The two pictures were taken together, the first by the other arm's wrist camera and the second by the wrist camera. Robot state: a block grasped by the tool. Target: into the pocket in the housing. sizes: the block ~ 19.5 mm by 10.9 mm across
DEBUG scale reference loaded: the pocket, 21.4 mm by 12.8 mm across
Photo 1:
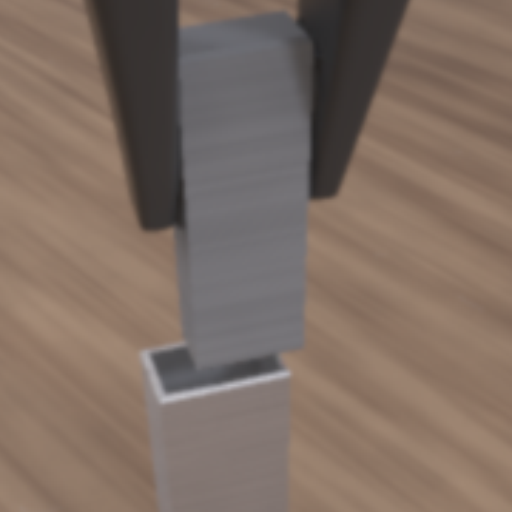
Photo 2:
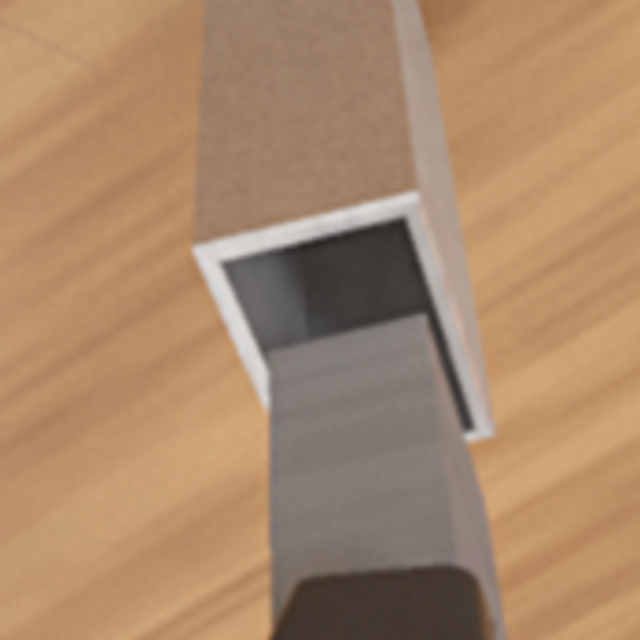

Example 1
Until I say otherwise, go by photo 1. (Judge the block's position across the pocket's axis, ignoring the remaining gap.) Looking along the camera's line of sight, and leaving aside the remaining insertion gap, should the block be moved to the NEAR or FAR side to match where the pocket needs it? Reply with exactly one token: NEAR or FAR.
NEAR

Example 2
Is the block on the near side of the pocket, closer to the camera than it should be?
No

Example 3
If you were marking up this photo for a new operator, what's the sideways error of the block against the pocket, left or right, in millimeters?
Right, 5 mm

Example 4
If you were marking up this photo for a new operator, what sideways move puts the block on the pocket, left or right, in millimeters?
Left, 5 mm

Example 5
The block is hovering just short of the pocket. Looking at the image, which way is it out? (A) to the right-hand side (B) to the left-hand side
A
